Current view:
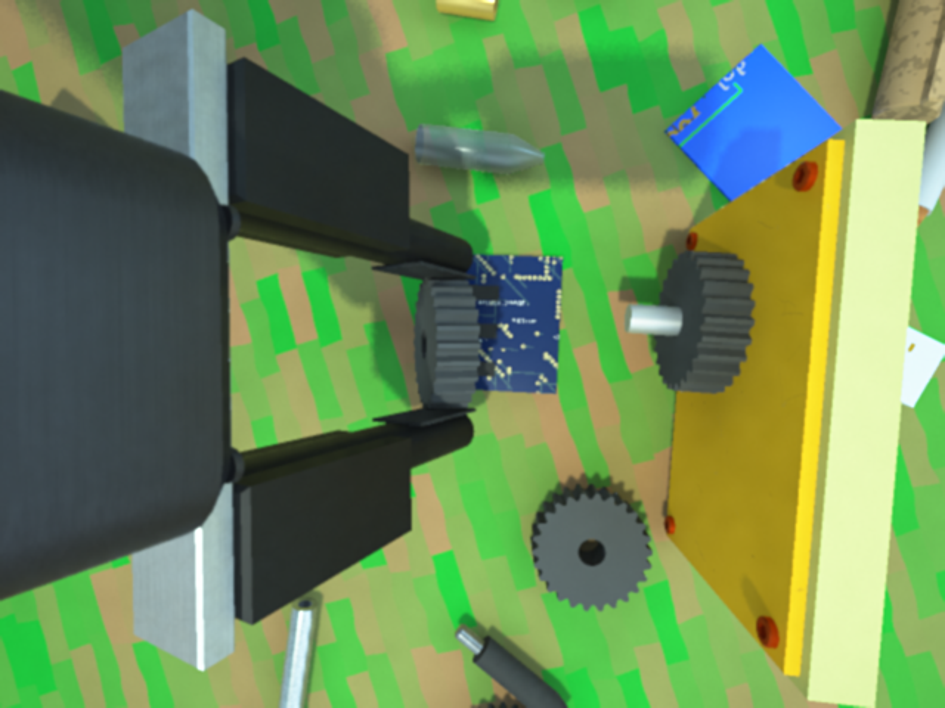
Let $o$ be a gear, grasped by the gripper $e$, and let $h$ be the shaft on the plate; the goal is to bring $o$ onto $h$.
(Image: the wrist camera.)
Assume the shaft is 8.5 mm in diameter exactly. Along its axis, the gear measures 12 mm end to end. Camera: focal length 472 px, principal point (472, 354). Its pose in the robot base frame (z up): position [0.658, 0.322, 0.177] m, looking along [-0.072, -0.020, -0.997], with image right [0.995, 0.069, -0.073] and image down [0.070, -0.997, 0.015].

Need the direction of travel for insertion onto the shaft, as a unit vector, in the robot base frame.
[1.00, 0.00, 0.00]
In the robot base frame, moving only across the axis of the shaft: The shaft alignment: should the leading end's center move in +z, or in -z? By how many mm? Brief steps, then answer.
Move down in the image ≈ -11.2 mm, along [0.00, -1.00, -0.04]
Move away from the camera ≈ -5.5 mm, along [0.00, 0.04, -1.00]
z: -11.2 × -0.04 + -5.5 × -1.0 = 5.9 mm
Answer: +z, 5.9 mm
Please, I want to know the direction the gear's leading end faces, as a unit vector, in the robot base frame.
[0.94, 0.07, -0.35]
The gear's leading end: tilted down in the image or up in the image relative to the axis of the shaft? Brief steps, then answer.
Leading end at (461, 343)
10 mm back along its center line: (430, 343)
If it were straight, that would be at (430, 341)
The difference has a component of 1.8 px down in the image
At about 3.15 px/mm, that's 1.8 / 3.15 = 0.6 mm
Its tail end leans asin(0.6 / 10) = 3° that way, so its leading end points up in the image
Answer: Up
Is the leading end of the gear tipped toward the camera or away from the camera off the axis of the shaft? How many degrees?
Away, 21°
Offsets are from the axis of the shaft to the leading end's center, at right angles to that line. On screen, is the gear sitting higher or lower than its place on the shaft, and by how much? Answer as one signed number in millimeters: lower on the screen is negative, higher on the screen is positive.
-11.2 mm
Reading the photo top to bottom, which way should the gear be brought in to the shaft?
Toward the top
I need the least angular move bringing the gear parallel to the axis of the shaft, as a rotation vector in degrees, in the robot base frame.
[0, -20, -4]
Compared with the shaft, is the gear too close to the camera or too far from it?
Too far
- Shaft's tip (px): (627, 318)
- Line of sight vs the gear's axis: 75°
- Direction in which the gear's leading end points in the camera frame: [0.96, -0.01, 0.28]
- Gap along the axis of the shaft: 49.8 mm
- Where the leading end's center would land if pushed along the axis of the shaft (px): (620, 354)
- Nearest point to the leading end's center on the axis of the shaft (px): (462, 307)
